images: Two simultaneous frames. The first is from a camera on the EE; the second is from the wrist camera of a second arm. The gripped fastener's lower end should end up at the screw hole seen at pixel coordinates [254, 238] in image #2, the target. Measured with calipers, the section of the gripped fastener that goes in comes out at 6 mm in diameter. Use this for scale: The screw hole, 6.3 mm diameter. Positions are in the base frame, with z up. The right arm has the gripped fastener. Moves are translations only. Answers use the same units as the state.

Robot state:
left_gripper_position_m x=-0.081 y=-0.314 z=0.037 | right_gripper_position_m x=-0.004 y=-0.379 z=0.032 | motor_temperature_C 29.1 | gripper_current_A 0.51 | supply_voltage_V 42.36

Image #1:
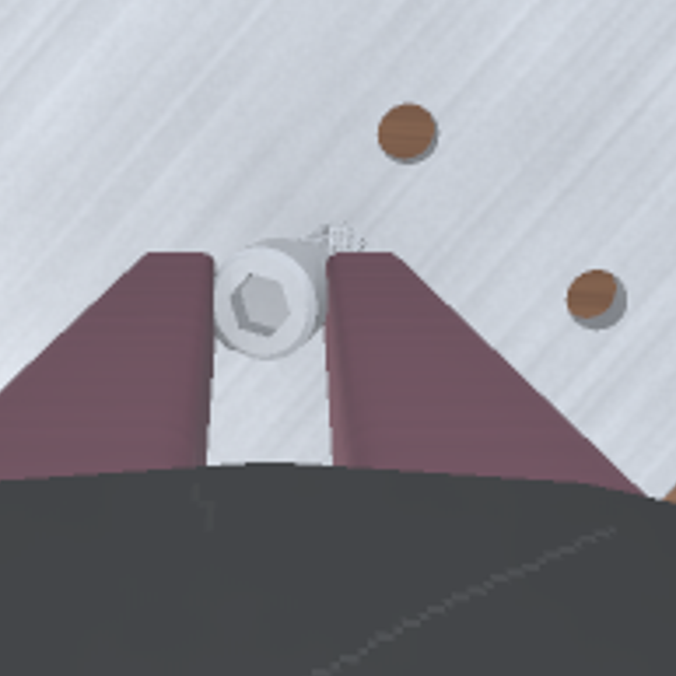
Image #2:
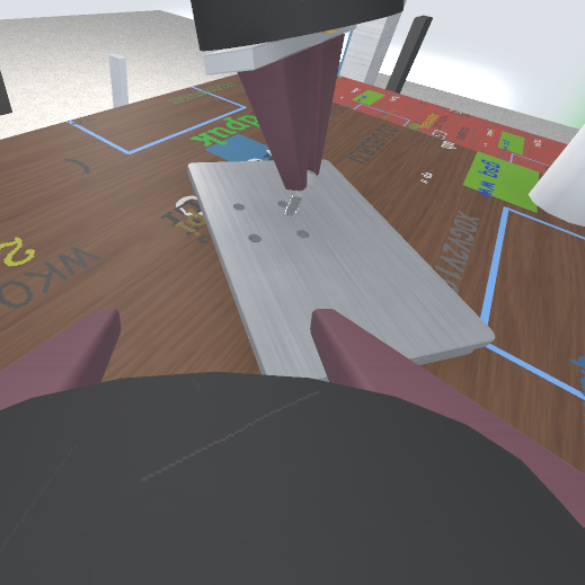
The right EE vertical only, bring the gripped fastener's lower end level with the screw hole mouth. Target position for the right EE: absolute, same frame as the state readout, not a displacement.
x=-0.004 y=-0.379 z=0.030
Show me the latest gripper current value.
0.51 A
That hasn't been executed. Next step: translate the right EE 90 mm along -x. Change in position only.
x=-0.090 y=0.000 z=0.000
